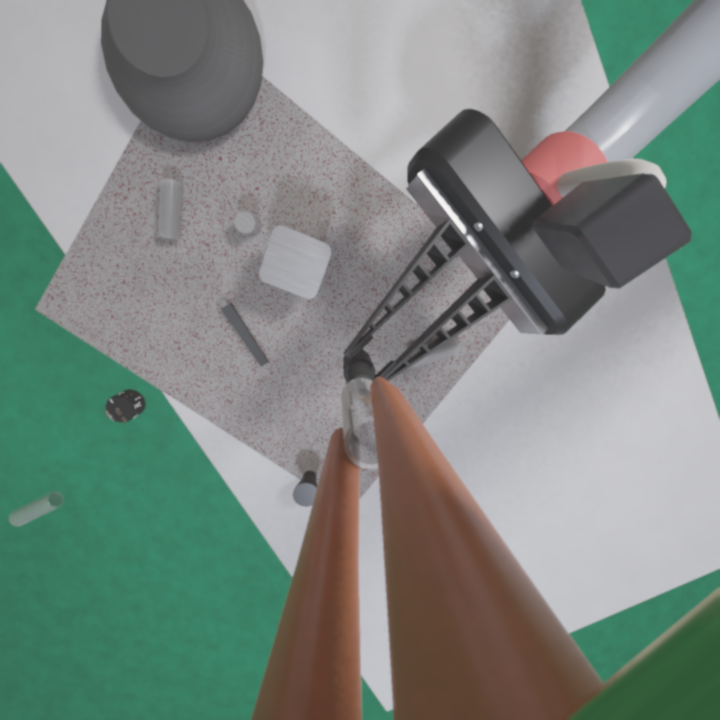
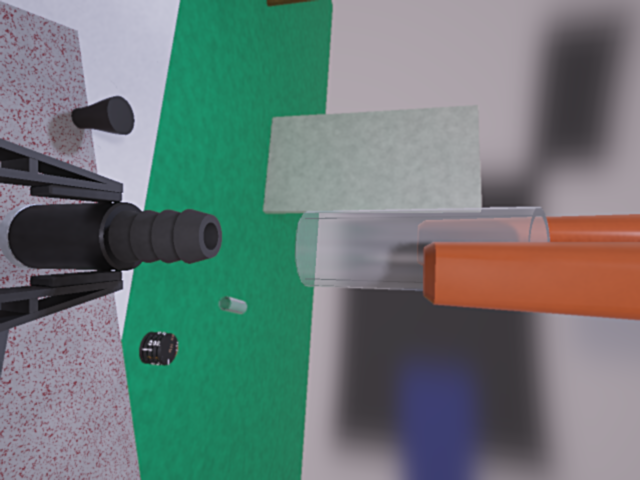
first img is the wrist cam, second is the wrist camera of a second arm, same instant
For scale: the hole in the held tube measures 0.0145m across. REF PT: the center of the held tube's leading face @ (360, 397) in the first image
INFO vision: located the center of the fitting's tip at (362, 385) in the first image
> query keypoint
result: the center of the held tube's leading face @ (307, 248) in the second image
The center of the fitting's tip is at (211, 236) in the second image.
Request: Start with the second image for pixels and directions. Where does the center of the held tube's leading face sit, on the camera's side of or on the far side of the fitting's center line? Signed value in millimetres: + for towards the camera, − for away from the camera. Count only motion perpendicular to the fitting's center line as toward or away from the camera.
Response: -1

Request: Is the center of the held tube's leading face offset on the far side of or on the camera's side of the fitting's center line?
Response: Far side
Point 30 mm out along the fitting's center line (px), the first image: (367, 404)
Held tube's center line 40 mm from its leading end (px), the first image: (369, 432)
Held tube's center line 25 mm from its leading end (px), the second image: (415, 249)
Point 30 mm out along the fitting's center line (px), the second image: (325, 235)
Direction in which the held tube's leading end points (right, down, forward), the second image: [-0.96, 0.00, 0.28]
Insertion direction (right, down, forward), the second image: [-0.96, 0.00, 0.27]
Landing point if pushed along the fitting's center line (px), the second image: (212, 248)
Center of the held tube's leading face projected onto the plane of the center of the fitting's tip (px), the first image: (357, 382)

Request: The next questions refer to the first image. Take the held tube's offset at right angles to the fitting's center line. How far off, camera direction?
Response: 2 mm too close to the camera.
